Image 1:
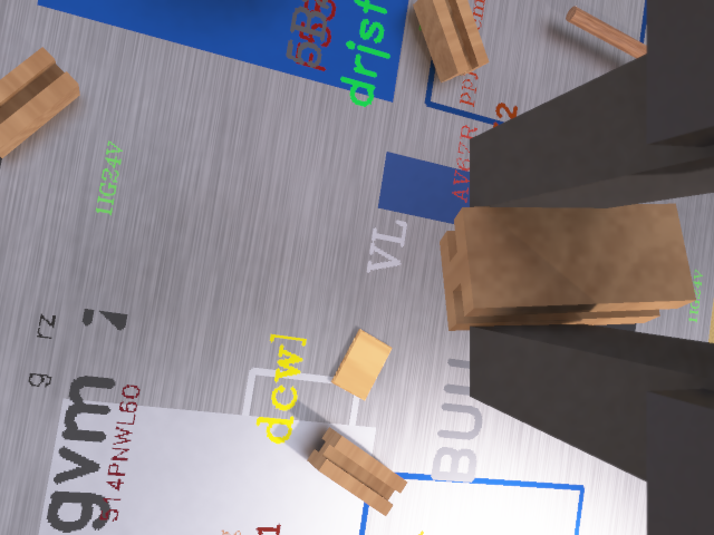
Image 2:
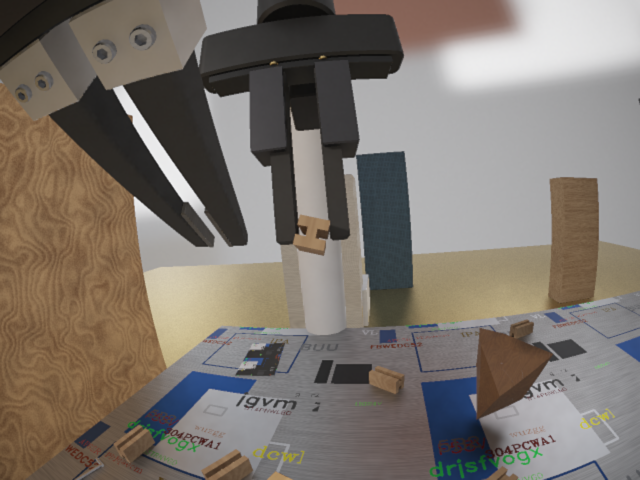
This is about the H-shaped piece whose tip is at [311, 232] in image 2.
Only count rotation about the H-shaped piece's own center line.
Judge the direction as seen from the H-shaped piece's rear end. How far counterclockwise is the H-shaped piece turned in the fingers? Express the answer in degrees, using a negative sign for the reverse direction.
17
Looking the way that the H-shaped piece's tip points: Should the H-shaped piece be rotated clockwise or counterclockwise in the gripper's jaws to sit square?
Clockwise
